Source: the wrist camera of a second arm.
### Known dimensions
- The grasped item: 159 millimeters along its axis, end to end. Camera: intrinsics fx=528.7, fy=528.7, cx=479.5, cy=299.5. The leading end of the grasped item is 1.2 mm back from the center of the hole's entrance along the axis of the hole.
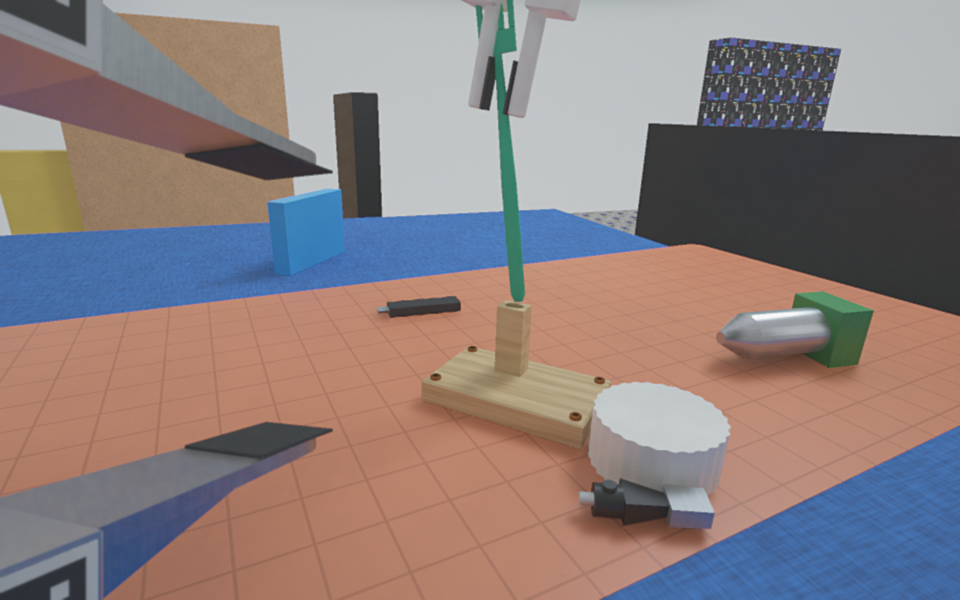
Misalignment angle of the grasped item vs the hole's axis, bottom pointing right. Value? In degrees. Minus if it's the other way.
7
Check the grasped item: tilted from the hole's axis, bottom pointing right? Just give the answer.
Yes
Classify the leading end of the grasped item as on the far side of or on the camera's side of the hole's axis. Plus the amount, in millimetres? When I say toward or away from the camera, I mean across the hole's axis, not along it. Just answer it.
Far side, 3.8 mm
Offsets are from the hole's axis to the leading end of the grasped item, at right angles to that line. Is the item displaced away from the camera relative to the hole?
Yes
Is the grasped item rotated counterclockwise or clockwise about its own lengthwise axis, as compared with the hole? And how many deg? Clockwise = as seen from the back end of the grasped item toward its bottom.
Hard to tell from this view: somewhere between 9° clockwise and 21° counterclockwise. A closer look or another angle would help.
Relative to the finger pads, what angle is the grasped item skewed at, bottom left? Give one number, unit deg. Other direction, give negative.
-17
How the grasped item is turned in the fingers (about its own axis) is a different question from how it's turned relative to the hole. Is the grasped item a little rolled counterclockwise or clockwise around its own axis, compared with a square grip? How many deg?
Hard to tell from this view: somewhere between 11° clockwise and 19° counterclockwise. I'd look again from closer, or from another side.
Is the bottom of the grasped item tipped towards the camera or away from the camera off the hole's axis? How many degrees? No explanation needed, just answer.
Towards, 4°
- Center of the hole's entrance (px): [514, 305]
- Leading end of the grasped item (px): [518, 301]
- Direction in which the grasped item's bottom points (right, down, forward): [0.10, 0.96, 0.27]
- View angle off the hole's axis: 70°
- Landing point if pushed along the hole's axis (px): [518, 303]
